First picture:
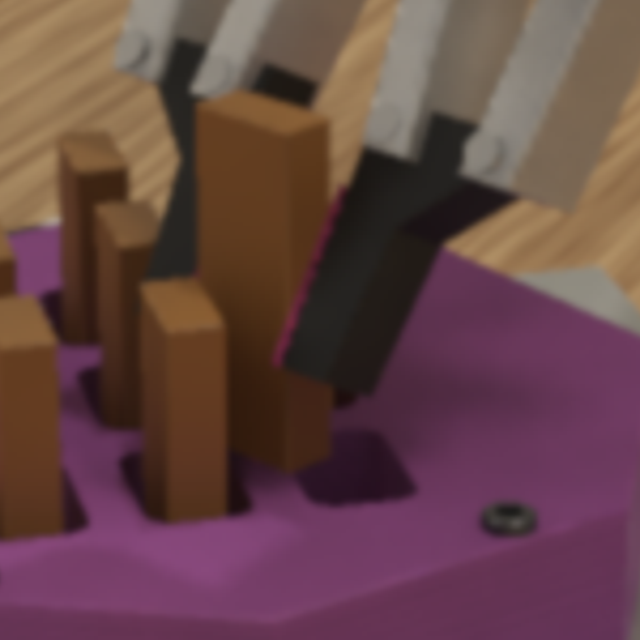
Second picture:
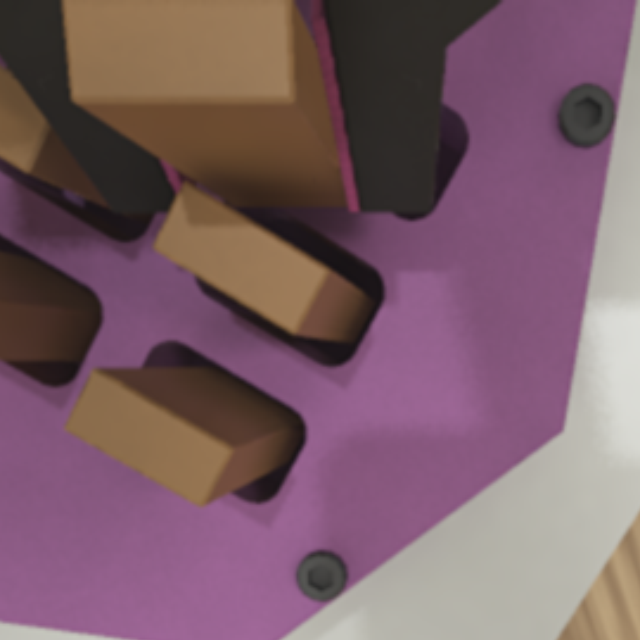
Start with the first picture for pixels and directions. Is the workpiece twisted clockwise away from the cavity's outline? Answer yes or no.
No
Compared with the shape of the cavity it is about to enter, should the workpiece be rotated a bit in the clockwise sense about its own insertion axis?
Yes
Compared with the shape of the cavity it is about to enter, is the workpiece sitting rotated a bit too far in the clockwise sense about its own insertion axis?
No
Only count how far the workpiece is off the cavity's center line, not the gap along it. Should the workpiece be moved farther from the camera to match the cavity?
No
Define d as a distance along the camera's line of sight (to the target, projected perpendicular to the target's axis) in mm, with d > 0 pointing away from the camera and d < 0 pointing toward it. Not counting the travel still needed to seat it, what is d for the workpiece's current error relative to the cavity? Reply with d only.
2.2
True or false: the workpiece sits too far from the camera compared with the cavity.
True
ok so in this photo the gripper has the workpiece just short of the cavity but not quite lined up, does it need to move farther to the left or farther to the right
farther to the right
